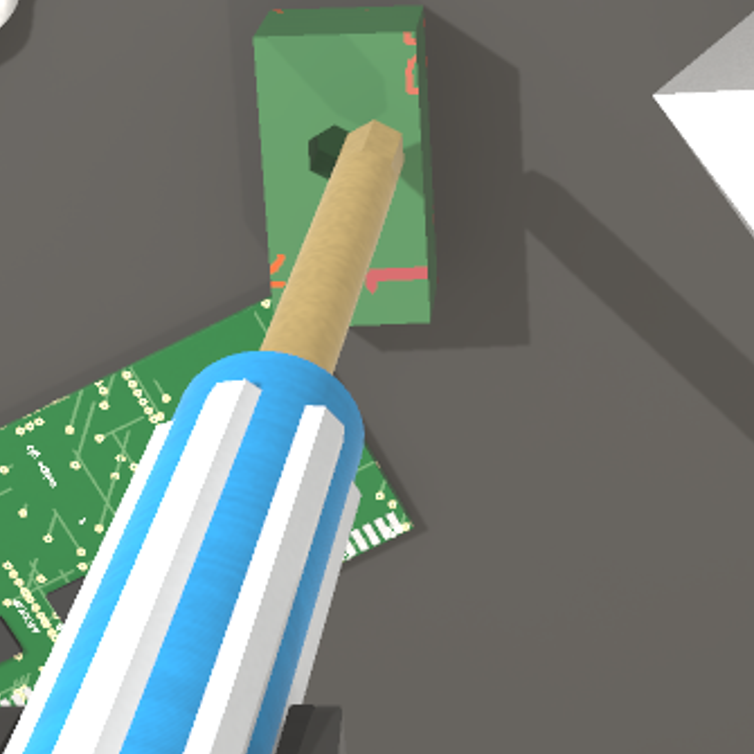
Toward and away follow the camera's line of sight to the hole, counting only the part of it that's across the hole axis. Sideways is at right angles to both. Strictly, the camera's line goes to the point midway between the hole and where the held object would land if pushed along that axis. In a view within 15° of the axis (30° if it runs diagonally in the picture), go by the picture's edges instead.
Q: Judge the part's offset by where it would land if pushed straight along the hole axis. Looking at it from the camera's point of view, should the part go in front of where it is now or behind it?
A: behind

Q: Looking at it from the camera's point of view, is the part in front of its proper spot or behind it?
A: front

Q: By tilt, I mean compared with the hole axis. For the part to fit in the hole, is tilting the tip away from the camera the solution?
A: Yes

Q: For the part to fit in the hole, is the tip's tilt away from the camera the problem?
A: No

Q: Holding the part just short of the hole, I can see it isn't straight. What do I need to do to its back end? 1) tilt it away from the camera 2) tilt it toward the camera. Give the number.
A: 2

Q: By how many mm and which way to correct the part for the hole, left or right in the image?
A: 4.7 mm left

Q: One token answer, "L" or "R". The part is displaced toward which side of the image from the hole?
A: R
